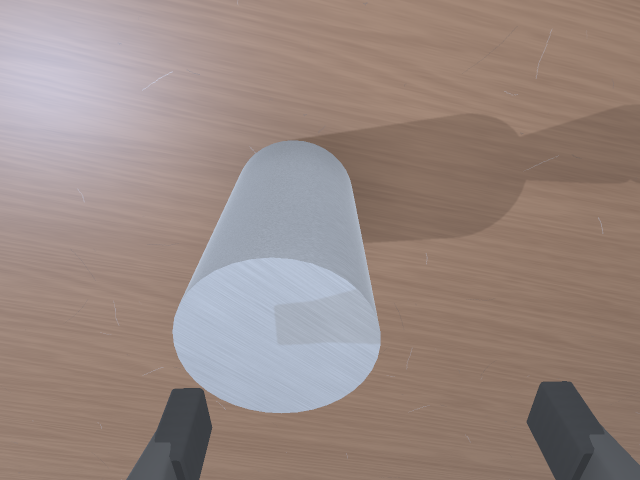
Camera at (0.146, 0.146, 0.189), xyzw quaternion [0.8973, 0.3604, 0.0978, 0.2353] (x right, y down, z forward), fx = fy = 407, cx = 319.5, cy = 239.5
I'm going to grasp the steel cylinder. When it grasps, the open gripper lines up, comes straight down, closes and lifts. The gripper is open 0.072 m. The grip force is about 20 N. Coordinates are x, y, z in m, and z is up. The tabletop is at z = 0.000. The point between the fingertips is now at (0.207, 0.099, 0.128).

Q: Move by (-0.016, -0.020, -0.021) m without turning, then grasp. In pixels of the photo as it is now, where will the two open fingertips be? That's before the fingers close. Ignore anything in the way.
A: (133, 352) and (398, 347)

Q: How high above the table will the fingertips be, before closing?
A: 0.108 m

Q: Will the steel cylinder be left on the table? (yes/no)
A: yes
